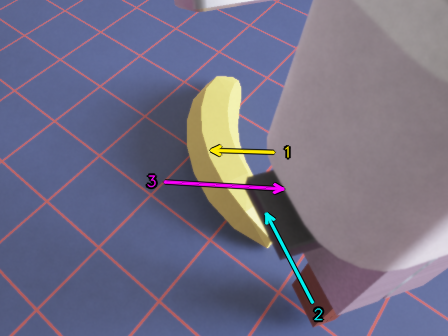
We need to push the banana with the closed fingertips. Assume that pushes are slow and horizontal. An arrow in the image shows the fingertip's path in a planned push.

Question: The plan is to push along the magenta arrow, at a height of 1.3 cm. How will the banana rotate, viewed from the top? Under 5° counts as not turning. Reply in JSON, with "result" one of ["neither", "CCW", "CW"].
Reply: {"result": "CCW"}
